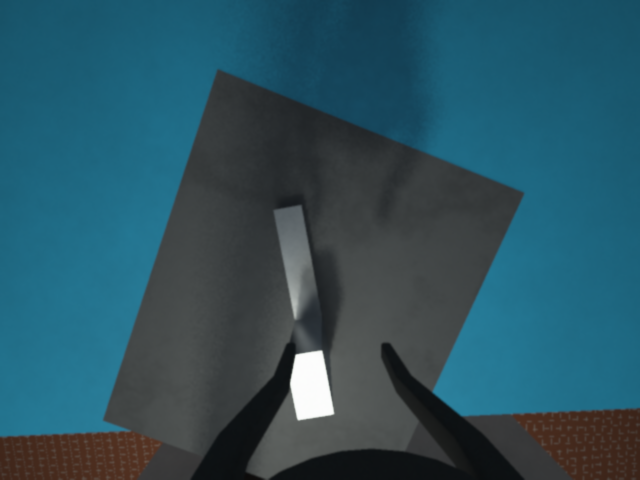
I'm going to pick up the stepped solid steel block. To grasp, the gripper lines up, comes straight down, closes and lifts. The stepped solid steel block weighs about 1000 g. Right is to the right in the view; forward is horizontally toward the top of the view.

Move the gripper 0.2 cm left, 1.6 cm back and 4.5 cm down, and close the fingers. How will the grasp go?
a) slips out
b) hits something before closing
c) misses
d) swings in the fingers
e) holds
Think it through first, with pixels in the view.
Open fingertips: [299, 338] and [364, 338]
Their height above the table: 4.9 cm
Way in: a finger hits the stepped solid steel block at [295, 363].
Answer: b

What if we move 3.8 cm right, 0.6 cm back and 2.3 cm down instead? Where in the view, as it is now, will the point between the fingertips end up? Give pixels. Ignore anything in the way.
[389, 341]

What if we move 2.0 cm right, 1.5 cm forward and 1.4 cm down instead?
[366, 318]
